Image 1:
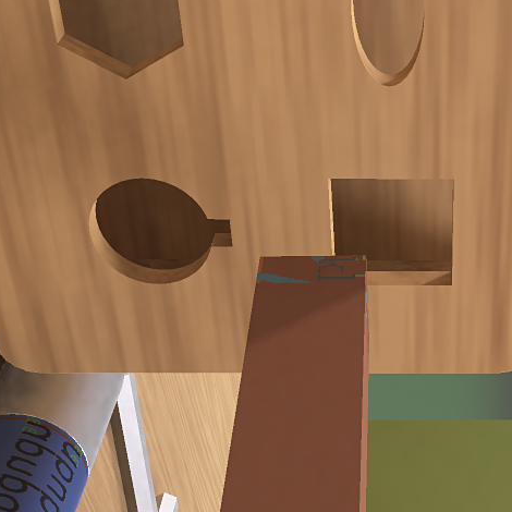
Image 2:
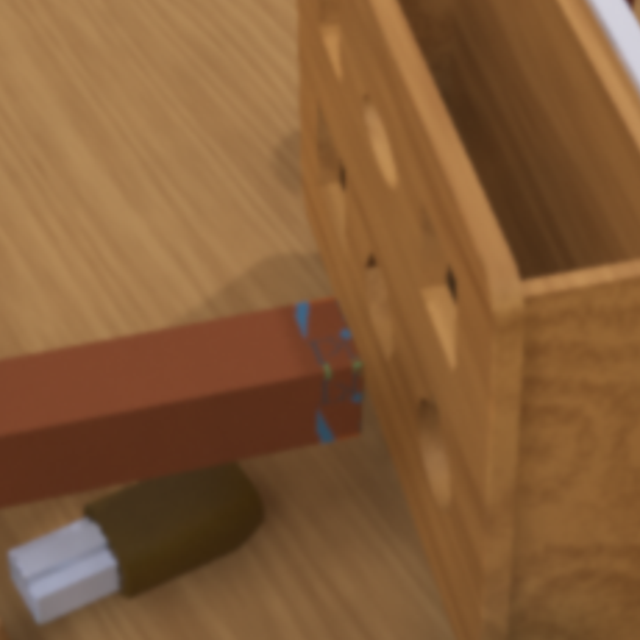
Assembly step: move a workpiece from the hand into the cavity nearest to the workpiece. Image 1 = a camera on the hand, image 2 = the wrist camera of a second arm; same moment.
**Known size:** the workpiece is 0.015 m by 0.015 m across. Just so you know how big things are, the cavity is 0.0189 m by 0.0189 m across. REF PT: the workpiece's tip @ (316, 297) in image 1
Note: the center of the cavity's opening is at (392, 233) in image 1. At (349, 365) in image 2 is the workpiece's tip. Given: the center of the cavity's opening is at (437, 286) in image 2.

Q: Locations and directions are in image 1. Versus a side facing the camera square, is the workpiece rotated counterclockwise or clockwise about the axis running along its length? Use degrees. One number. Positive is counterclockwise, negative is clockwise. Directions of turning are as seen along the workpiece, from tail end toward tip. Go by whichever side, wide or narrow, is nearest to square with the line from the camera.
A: 7
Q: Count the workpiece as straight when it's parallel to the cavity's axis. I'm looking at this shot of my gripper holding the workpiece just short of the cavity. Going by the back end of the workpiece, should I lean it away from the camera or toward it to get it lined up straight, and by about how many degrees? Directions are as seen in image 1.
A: Toward the camera, 2°
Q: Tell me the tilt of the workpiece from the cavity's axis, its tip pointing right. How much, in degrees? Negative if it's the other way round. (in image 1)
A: -2
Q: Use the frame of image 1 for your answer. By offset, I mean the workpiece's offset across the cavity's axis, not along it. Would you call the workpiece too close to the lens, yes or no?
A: No
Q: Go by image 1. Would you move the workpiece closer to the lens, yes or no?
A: Yes
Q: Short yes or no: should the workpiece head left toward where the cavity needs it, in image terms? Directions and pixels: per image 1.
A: No
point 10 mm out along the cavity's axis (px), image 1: (390, 267)
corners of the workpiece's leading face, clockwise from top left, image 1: (260, 255), (366, 254), (369, 337), (269, 339)
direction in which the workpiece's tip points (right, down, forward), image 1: [-0.05, -0.62, 0.78]
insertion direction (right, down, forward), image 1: [-0.02, -0.59, 0.81]
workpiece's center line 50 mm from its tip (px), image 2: (19, 430)
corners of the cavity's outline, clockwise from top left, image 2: (421, 198), (456, 282), (454, 374), (420, 289)
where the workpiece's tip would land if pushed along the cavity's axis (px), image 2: (441, 348)
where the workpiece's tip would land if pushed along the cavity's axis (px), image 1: (323, 247)
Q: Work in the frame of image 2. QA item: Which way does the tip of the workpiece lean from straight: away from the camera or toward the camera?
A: The tip leans 3° away from the camera.
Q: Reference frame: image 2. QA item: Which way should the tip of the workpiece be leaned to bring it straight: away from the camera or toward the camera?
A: The tip should be leaned 3° toward the camera.
